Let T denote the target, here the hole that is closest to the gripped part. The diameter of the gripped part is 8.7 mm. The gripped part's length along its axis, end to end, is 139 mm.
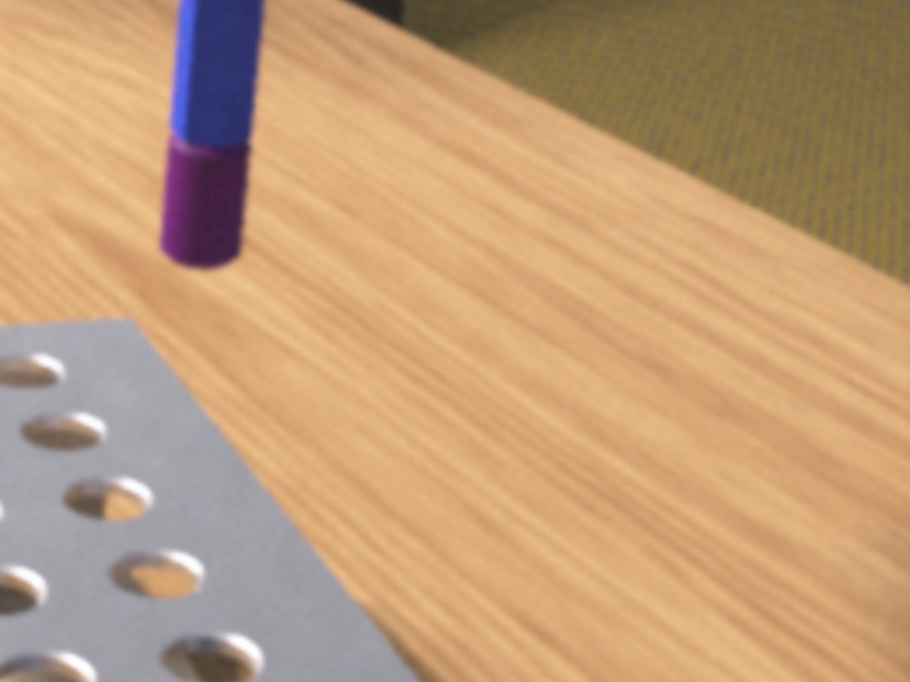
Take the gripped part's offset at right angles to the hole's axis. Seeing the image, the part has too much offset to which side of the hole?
The right

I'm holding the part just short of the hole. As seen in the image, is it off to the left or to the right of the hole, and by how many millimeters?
To the right, 1.9 mm

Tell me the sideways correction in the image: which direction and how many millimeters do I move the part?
Left, 1.9 mm

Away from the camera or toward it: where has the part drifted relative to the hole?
Toward it

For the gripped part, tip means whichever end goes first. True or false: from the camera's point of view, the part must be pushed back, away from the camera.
True

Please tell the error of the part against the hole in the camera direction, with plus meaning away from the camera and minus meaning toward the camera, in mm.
-3.8 mm
